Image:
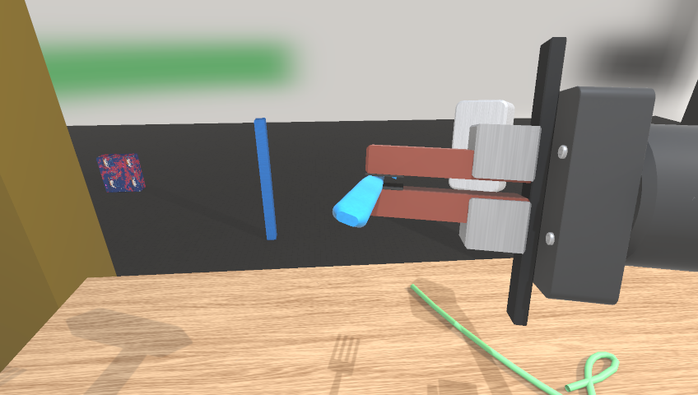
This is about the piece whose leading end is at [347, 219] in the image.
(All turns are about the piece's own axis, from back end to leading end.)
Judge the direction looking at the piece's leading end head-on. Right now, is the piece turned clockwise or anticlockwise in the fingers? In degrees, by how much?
Clockwise, 18°
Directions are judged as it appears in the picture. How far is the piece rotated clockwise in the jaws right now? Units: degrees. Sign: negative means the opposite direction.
+18
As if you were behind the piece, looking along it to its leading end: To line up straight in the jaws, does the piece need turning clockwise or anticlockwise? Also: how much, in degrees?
Clockwise, 18°
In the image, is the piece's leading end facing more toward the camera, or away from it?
Toward
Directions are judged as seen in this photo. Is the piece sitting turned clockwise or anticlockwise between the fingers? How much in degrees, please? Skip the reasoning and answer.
Clockwise, 18°
